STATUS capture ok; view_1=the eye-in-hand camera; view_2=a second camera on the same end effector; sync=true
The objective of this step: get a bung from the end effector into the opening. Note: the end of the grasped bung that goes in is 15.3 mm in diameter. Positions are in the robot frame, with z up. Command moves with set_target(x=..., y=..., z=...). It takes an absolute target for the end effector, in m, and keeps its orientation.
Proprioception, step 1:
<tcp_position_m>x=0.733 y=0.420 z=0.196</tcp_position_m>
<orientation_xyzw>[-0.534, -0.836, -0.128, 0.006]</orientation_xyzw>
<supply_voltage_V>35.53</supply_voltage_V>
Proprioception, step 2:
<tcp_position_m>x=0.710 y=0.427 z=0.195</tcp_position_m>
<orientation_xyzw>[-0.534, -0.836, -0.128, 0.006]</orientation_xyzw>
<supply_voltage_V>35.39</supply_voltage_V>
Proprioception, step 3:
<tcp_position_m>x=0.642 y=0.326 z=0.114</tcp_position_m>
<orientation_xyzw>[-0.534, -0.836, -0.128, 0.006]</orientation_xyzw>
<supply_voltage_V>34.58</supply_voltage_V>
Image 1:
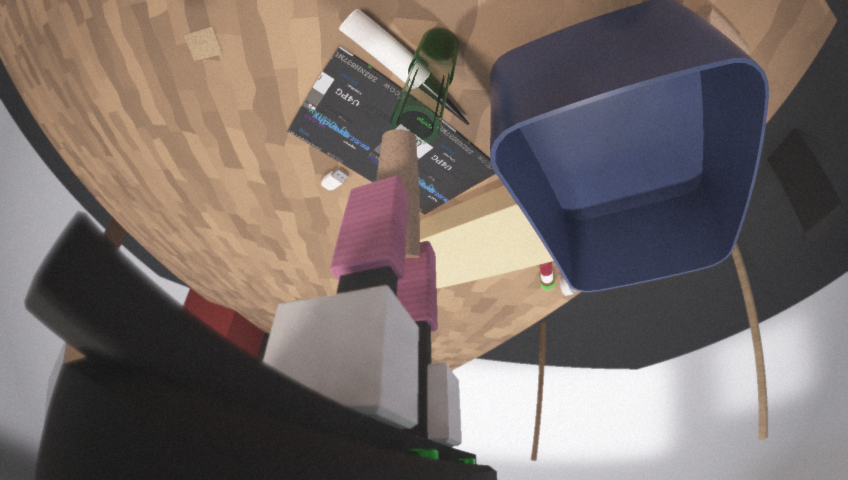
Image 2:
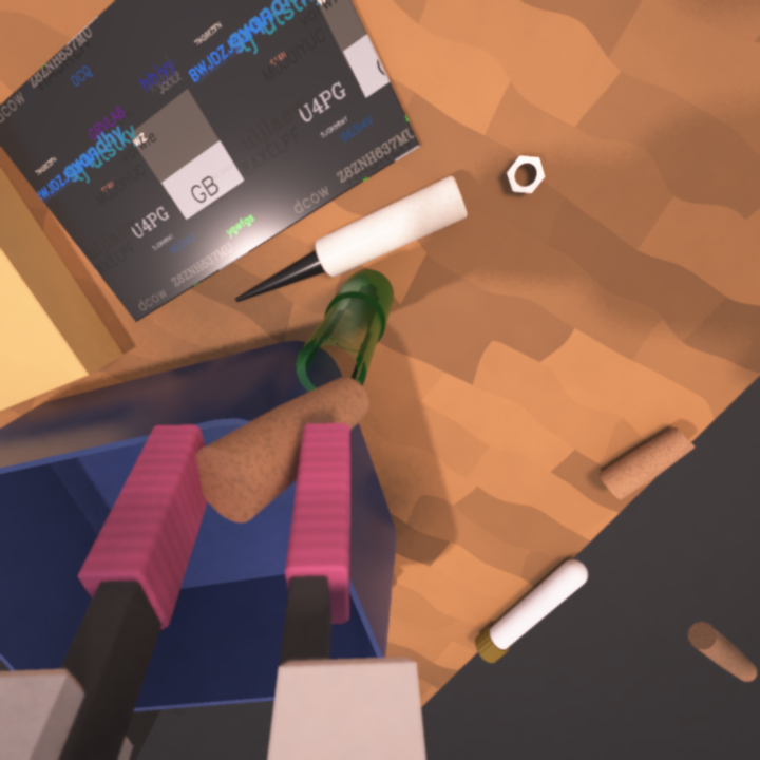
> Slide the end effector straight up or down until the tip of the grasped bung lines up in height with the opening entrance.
set_target(x=0.642, y=0.326, z=0.097)
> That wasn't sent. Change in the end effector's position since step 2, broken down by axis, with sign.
x=-0.068 y=-0.101 z=-0.081
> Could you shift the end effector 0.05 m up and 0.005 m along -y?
set_target(x=0.642, y=0.321, z=0.164)
